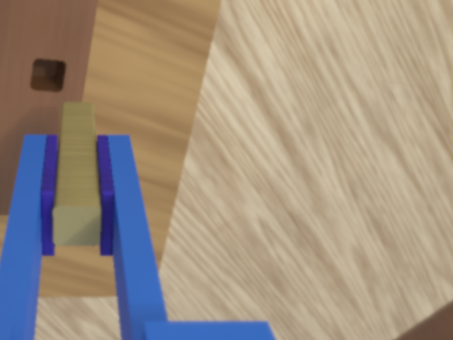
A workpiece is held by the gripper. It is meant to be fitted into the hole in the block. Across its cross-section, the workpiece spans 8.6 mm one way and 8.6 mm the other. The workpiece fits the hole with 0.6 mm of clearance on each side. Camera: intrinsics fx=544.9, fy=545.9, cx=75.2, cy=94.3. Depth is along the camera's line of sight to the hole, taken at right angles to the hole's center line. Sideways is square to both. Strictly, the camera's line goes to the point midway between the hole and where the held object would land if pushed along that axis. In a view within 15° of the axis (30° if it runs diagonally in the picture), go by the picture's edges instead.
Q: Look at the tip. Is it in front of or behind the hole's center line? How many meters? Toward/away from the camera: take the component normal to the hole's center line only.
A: Behind, 0.007 m

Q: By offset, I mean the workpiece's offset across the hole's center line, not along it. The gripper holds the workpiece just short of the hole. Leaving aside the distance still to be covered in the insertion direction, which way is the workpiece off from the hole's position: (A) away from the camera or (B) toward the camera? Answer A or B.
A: A

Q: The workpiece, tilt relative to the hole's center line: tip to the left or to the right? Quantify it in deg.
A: Right, 10 degrees

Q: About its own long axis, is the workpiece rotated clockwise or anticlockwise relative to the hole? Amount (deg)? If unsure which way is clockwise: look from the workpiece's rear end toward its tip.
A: Anticlockwise, 9 degrees

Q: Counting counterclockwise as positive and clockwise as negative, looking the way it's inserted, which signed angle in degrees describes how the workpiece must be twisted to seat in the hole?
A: -9°

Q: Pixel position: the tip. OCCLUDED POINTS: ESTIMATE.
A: [77, 117]

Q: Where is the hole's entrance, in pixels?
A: [48, 75]

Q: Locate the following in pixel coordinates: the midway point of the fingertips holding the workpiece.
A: [77, 162]

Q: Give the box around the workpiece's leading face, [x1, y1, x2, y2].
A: [61, 102, 94, 132]

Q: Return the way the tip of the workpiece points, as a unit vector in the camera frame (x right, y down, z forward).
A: [0.01, -0.37, 0.93]

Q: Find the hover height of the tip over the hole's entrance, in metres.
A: 0.021 m

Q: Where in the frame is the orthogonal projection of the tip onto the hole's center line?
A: [58, 101]

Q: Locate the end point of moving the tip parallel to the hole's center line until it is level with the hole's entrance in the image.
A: [65, 90]
